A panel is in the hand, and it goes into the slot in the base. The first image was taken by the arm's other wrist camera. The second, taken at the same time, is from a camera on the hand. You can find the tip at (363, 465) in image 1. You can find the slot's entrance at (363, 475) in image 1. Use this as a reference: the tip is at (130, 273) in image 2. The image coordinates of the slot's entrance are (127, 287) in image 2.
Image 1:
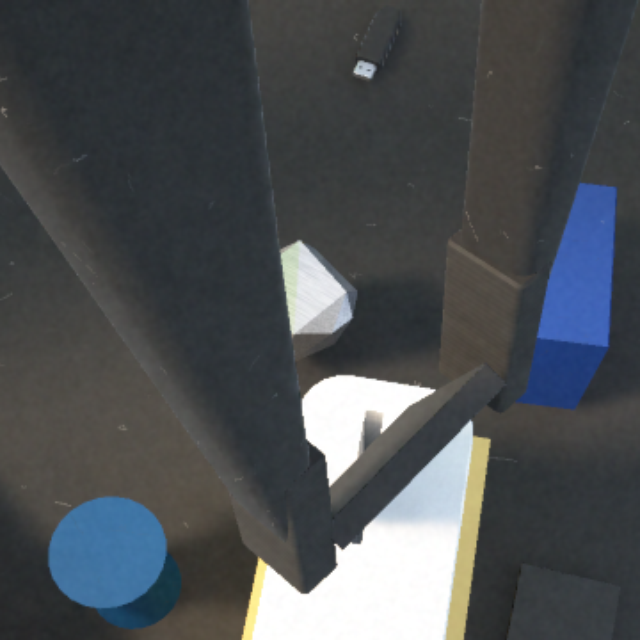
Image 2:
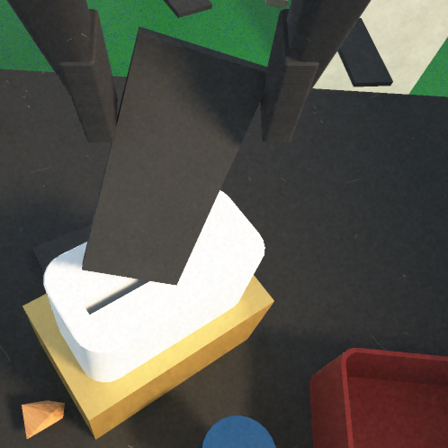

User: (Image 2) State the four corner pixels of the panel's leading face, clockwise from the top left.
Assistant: (82, 261), (175, 277), (176, 285), (81, 270)
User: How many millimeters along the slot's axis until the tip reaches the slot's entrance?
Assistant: 10.0 mm
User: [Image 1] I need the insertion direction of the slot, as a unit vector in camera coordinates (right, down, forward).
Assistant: [-0.05, 0.30, 0.95]
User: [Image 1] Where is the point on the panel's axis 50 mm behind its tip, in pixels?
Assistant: (388, 460)
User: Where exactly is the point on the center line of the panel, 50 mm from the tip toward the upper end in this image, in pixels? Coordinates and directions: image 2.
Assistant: (169, 159)
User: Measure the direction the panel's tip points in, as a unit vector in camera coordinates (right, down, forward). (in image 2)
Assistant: [-0.31, 0.68, 0.67]
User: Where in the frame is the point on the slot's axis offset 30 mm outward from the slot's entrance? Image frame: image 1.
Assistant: (366, 425)
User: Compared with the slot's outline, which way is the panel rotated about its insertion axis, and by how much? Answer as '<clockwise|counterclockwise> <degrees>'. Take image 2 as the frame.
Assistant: clockwise 34
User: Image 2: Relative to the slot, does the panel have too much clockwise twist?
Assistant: Yes.
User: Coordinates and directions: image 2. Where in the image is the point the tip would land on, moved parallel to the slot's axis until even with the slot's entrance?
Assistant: (130, 285)
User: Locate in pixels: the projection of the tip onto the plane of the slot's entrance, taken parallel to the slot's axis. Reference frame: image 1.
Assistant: (362, 480)
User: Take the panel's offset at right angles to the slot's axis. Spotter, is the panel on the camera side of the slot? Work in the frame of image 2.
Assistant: No
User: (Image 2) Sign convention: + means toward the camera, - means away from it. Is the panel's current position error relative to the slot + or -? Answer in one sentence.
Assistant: The error is -.
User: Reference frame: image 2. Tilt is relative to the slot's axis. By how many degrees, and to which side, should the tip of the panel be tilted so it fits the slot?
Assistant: 12° to the right
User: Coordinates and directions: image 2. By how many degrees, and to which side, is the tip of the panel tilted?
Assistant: 12° to the left
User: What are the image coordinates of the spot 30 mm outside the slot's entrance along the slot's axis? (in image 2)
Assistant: (128, 248)
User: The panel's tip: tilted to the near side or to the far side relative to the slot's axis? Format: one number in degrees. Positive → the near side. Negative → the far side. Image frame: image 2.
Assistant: +17
